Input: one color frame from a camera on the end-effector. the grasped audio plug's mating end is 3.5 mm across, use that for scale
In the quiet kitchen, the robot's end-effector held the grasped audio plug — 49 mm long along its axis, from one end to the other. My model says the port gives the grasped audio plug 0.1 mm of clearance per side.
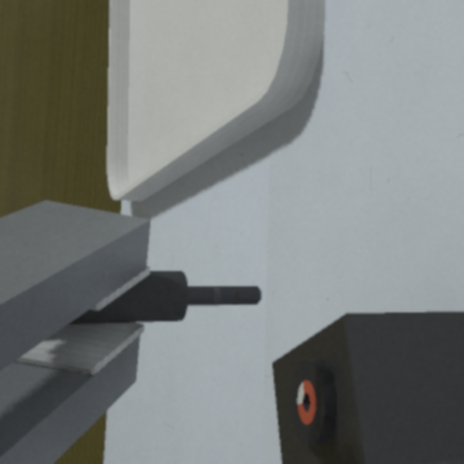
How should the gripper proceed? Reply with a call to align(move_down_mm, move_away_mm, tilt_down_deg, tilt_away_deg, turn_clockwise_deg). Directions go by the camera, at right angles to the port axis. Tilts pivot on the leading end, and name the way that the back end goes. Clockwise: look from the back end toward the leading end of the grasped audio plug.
align(20.4, 6.7, 0, 1, 0)
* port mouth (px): (306, 402)
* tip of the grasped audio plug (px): (259, 295)
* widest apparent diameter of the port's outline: 19 px
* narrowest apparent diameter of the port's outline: 8 px
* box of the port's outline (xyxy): [302, 392, 310, 412]
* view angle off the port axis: 66.6 deg
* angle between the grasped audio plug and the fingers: 54.5 deg
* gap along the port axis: 11.8 mm
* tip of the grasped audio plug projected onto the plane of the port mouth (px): (319, 295)
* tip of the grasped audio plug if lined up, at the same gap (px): (247, 407)
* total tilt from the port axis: 1.2 deg
